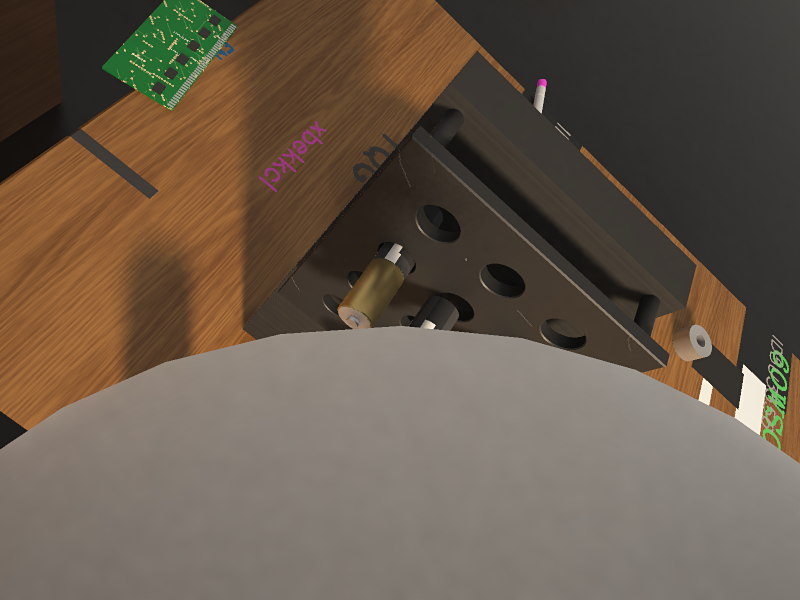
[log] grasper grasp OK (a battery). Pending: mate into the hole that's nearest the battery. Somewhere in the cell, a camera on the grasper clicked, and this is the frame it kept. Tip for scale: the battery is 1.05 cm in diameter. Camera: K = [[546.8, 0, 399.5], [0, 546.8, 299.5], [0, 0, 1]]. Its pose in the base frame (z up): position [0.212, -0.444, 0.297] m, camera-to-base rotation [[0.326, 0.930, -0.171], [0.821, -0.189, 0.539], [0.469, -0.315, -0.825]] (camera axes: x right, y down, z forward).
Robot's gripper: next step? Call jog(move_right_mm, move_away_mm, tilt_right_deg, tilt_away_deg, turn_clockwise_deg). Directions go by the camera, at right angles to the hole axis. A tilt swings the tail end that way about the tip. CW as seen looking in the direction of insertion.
jog(2.8, -0.8, 3, -2, 0)
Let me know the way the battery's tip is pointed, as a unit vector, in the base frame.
[-0.58, 0.82, 0.04]
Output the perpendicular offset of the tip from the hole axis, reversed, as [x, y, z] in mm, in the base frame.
[1.9, 1.4, 1.7]
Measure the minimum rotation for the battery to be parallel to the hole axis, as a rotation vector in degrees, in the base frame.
[-2, -1, 2]
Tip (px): (443, 307)
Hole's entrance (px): (454, 307)
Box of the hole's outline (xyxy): [435, 293, 473, 321]
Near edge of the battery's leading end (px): (447, 299)
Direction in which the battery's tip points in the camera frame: [0.50, -0.70, 0.50]
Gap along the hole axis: 1 mm
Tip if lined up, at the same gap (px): (452, 311)
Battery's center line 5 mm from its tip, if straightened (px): (435, 320)
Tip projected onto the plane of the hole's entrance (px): (445, 304)
